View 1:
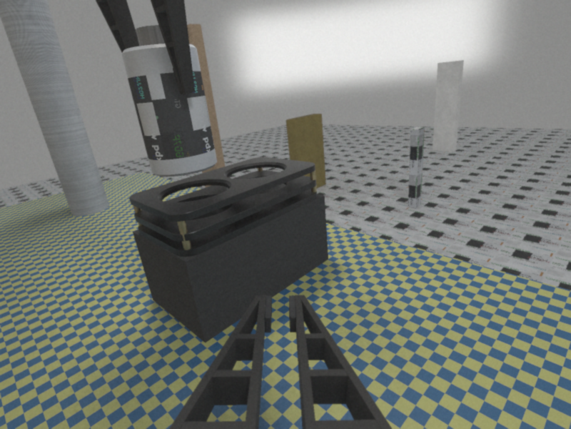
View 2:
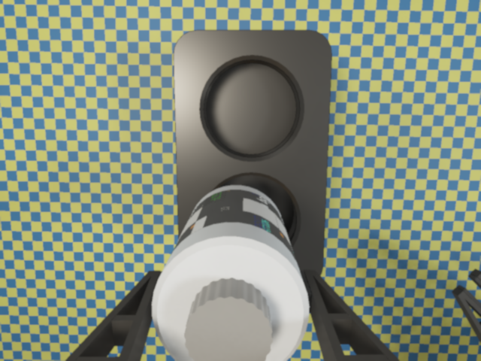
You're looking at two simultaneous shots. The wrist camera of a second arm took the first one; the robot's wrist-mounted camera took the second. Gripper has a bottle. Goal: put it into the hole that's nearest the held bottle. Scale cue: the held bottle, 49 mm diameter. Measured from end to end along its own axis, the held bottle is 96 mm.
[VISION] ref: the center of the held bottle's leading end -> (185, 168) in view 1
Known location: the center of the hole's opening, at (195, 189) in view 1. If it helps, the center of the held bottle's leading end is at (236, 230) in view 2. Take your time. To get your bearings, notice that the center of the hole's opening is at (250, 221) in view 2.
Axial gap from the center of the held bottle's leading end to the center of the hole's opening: 15.9 mm
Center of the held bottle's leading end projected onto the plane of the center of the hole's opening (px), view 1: (189, 188)
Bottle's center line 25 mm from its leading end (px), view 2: (234, 247)
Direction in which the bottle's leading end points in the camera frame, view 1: [0.10, 0.92, 0.37]
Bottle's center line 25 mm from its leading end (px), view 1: (178, 135)
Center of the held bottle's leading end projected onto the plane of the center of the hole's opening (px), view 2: (236, 221)
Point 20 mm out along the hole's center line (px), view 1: (189, 164)
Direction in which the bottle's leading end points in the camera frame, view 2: [0.02, -0.17, 0.98]
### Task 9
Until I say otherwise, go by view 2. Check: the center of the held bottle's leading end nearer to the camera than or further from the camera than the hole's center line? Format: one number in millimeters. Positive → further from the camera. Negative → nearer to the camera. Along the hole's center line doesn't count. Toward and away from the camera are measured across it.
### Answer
+0.2
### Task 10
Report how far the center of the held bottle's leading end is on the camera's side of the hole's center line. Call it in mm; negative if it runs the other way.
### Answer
-0.2
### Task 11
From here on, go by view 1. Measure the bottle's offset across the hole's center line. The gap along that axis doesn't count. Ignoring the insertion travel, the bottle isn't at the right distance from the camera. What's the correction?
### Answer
Bring it closer to the camera.
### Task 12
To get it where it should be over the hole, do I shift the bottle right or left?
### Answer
right
